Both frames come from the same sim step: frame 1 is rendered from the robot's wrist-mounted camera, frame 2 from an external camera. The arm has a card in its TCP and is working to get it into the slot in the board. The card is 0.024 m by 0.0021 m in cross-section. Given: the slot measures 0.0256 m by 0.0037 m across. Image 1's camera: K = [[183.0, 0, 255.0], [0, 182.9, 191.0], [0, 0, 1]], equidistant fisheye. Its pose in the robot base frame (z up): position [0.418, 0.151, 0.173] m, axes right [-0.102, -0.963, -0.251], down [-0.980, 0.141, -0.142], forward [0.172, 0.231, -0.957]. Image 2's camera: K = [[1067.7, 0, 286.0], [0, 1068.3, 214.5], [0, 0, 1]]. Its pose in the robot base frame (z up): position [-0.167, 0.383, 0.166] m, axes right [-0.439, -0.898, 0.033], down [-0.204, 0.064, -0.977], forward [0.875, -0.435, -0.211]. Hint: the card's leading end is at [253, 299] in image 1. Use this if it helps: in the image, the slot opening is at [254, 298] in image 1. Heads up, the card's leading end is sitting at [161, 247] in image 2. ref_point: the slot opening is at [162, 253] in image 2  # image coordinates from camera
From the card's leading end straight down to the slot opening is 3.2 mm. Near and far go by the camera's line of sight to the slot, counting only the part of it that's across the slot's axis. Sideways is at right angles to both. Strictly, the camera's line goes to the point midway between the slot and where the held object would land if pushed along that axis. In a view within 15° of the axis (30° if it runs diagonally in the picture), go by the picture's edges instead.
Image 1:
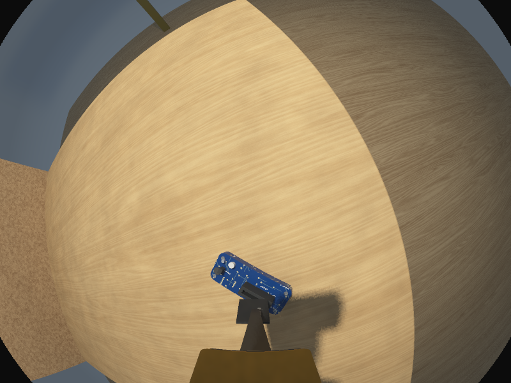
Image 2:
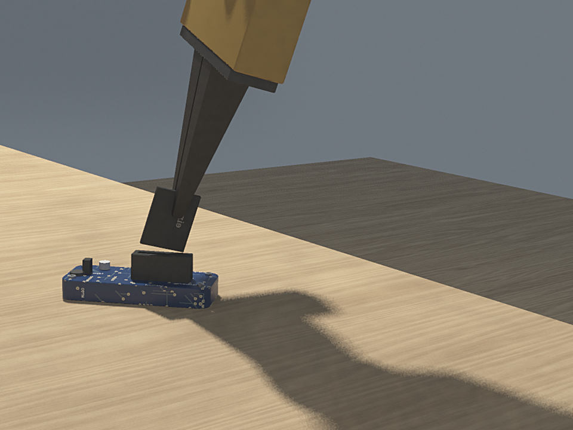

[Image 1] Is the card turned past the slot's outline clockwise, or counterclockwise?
counterclockwise
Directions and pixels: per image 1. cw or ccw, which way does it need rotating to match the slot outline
cw
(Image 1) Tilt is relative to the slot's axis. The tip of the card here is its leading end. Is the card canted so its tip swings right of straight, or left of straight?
Left
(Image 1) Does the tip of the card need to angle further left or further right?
Further right
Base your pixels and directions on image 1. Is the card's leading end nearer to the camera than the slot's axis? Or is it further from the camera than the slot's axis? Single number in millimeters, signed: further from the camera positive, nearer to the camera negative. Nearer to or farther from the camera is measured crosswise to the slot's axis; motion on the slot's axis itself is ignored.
0.0
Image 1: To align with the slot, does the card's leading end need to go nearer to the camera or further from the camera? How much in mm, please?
0.0 mm
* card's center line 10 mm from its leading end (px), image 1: [253, 306]
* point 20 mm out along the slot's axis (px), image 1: [248, 308]
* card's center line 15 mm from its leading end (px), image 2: [169, 221]
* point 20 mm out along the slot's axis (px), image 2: [162, 216]
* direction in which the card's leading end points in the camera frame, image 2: [-0.31, 0.92, 0.25]
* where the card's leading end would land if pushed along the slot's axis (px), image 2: [161, 253]
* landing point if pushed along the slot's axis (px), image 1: [254, 298]
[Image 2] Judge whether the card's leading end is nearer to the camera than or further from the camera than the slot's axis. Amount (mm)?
further, 0.1 mm
